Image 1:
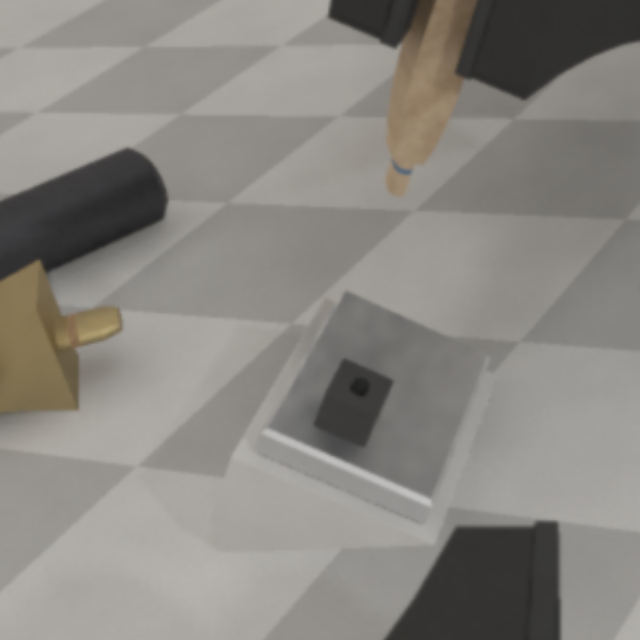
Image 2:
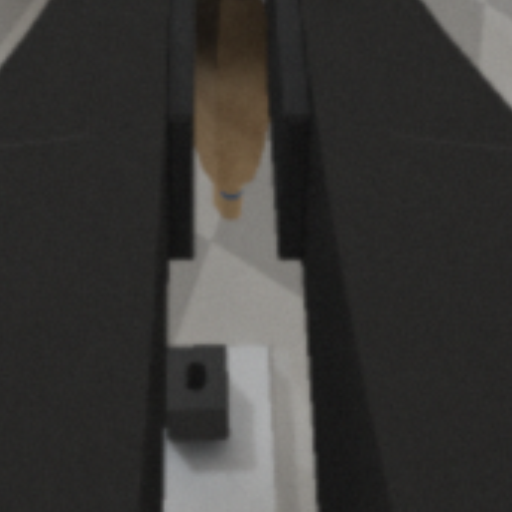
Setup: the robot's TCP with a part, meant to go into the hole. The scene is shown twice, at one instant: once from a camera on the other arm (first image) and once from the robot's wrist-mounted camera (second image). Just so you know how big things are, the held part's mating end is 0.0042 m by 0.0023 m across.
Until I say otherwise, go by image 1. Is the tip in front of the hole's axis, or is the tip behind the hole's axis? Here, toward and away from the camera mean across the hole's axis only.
behind
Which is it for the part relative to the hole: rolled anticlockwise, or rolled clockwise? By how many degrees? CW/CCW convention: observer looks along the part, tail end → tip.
anticlockwise, 27°
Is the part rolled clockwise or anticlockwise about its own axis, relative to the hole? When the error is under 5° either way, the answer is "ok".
anticlockwise
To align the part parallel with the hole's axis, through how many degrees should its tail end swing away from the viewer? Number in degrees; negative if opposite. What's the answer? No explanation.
0
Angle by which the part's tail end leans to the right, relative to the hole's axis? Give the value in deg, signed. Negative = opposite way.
-3
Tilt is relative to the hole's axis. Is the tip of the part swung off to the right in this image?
Yes.
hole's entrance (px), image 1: (360, 386)
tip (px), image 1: (394, 187)
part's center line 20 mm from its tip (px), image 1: (438, 41)
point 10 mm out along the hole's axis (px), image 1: (382, 330)
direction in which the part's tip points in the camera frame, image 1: [-0.34, 0.69, 0.63]
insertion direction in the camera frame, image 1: [-0.39, 0.67, 0.62]
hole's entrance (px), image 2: (195, 376)
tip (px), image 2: (227, 208)
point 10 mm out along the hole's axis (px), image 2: (190, 320)
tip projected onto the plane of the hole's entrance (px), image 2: (237, 385)
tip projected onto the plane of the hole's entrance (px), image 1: (328, 365)
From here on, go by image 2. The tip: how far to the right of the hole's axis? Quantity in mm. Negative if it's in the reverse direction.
5
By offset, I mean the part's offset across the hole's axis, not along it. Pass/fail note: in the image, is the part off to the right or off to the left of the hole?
Off to the right
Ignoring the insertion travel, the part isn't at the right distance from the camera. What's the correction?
Move it farther from the camera.
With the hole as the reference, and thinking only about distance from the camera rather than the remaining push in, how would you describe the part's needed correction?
Further from the camera
